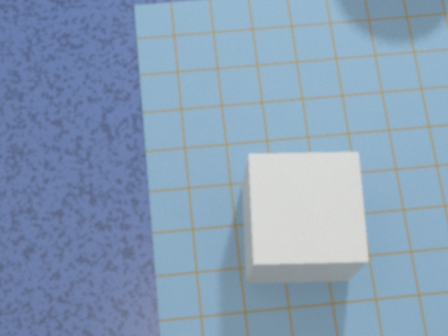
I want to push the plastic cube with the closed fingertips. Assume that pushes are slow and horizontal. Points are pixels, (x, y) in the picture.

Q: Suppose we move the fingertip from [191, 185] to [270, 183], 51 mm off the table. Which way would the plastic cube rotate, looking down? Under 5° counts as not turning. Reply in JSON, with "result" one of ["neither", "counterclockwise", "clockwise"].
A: {"result": "clockwise"}

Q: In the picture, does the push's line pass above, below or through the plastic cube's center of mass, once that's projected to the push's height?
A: Above it

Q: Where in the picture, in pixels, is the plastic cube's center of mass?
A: [300, 219]
